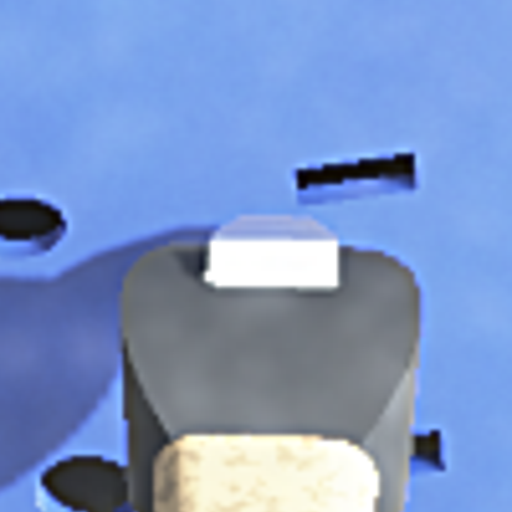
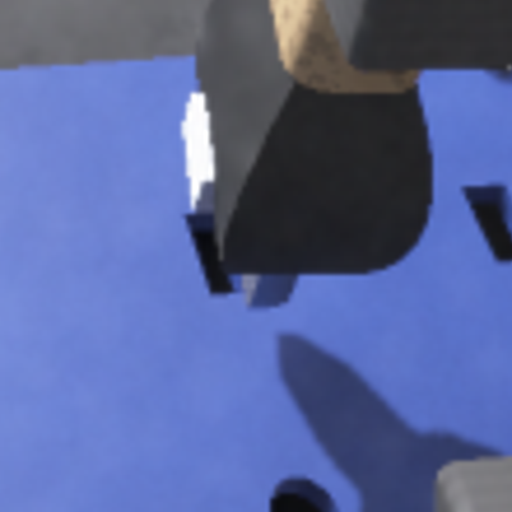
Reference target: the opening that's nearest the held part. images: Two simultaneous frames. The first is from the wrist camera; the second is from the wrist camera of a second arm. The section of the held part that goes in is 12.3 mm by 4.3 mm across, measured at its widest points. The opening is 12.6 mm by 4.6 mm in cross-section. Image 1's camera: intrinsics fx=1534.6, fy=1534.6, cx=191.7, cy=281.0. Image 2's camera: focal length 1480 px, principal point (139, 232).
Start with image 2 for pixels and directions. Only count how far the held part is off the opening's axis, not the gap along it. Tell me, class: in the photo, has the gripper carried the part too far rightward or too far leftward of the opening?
It has carried it too far rightward.

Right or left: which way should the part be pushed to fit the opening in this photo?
It should be pushed to the left.

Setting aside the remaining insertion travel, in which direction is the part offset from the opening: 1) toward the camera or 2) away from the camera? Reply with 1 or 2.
1

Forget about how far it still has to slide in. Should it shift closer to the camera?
No

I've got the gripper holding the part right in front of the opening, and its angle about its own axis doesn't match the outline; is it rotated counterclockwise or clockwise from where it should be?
It's rotated 8.9° clockwise from where it should be.

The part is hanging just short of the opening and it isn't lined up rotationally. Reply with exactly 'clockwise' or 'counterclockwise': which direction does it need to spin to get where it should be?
counterclockwise

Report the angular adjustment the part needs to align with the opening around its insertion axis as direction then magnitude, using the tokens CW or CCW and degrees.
CCW 8.9

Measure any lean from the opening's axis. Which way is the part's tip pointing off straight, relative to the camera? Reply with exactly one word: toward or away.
away
